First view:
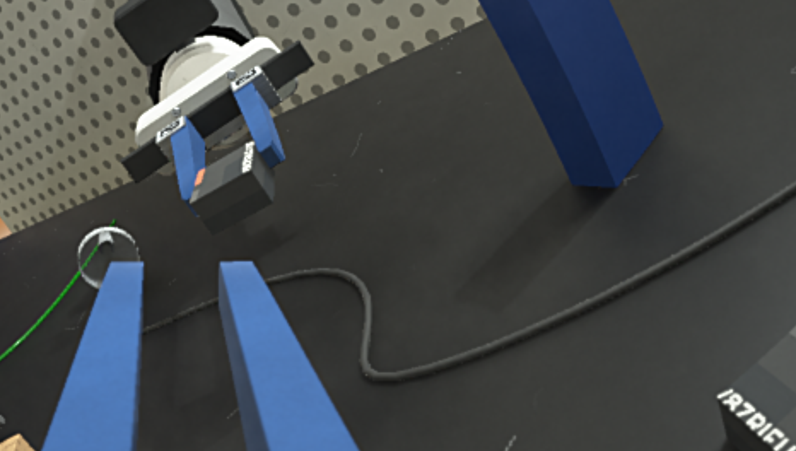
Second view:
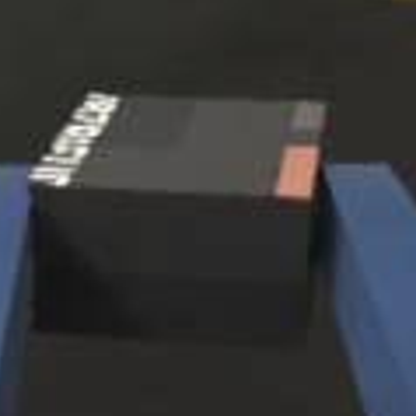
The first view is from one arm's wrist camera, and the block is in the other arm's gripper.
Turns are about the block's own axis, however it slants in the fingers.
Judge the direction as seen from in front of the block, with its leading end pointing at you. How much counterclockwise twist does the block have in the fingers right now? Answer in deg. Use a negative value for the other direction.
-0.6
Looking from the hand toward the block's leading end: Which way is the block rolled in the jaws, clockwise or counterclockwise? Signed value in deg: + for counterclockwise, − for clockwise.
0.6
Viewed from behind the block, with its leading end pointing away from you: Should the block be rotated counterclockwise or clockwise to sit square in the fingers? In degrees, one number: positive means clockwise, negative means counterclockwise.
0.6
